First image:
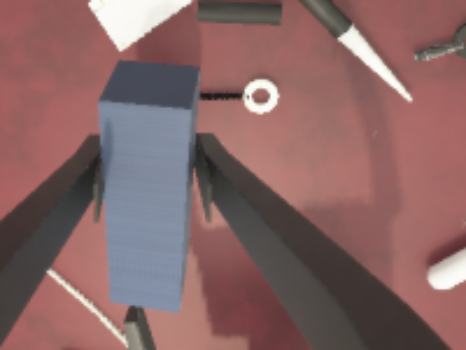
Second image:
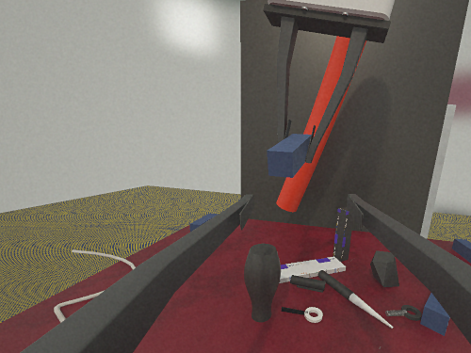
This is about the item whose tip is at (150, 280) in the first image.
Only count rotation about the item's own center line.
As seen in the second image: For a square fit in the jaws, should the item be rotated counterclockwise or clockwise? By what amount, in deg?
Clockwise, 10 deg
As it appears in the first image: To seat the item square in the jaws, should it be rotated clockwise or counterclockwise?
Counterclockwise
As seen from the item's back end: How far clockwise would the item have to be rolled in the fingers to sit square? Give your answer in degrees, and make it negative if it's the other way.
-10
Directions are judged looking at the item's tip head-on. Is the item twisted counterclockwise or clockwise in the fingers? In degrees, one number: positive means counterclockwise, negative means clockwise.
10
